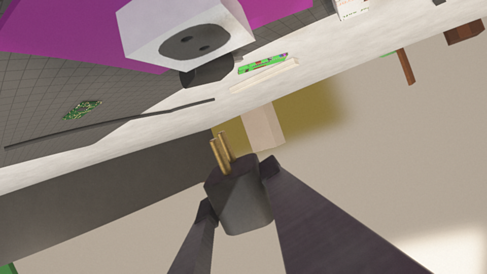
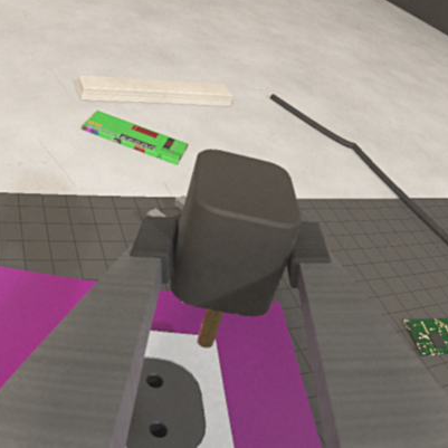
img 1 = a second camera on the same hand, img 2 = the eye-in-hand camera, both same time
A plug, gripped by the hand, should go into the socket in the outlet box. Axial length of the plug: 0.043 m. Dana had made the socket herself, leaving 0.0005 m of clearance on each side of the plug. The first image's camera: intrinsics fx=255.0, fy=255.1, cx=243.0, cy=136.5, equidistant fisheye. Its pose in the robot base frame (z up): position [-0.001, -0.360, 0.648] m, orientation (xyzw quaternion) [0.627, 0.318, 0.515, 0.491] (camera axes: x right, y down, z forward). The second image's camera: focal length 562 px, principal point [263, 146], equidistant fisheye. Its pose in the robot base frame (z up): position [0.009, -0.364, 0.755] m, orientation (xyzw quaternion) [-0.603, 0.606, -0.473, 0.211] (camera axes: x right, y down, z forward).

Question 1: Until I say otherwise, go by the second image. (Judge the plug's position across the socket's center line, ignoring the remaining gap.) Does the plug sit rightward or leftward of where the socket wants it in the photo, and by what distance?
Rightward, 4 mm
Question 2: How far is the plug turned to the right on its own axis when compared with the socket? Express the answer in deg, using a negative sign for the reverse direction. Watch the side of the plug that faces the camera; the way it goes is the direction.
-9
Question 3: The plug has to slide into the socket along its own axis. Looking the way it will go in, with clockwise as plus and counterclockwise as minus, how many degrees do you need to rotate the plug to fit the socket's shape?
-9°
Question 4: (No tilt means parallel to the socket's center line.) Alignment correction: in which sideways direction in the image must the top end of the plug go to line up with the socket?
Right
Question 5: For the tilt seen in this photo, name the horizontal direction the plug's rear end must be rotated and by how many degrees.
Right, 3°
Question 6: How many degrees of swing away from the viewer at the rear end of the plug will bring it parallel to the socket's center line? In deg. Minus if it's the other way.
-7
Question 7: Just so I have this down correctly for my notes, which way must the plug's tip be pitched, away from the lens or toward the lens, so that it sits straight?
Away
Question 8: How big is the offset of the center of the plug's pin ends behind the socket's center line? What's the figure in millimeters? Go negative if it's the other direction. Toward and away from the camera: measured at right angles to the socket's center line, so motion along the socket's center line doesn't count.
2
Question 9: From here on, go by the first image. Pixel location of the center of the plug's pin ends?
[217, 135]
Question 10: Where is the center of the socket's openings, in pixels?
[196, 44]
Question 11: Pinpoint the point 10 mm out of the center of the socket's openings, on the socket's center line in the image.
[202, 62]
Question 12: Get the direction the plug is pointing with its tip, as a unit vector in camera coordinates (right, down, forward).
[-0.37, -0.92, -0.14]
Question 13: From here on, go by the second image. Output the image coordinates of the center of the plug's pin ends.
[205, 320]
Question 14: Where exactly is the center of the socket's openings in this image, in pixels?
[156, 404]
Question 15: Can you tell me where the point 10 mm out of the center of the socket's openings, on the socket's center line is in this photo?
[162, 388]
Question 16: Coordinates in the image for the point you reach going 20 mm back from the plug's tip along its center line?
[223, 261]
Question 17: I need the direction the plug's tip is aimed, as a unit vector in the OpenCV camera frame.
[-0.28, 0.89, 0.35]
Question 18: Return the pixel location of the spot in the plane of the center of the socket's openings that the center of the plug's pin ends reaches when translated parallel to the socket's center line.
[171, 405]
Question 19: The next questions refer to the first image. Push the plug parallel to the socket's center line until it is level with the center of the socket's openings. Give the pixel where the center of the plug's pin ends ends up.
[187, 48]
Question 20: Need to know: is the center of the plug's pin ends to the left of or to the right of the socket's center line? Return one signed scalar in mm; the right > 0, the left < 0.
-4
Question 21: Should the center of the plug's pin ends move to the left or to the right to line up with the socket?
Right
